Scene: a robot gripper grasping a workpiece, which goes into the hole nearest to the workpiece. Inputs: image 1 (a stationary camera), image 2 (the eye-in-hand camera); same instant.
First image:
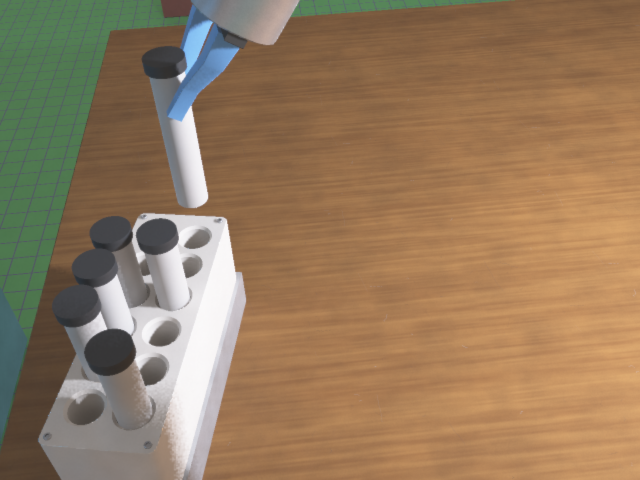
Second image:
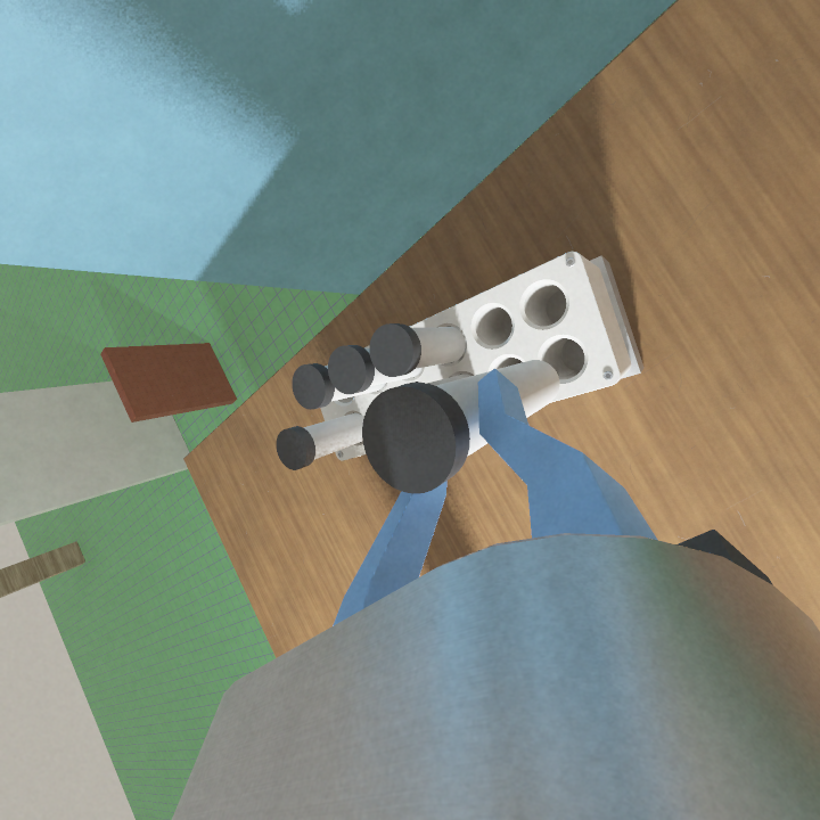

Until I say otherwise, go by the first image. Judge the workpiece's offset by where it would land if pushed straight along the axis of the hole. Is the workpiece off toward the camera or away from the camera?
toward the camera
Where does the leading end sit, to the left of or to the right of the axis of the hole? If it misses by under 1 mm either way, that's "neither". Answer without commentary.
right
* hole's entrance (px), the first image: [194, 237]
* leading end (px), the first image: [192, 199]
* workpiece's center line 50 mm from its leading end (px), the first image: [181, 143]
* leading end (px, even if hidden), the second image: [535, 383]
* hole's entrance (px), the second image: [561, 359]
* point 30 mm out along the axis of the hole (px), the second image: [548, 364]
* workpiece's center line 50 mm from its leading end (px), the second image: [498, 399]
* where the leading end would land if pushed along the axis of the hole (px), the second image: [557, 374]
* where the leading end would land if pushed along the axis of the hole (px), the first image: [201, 241]
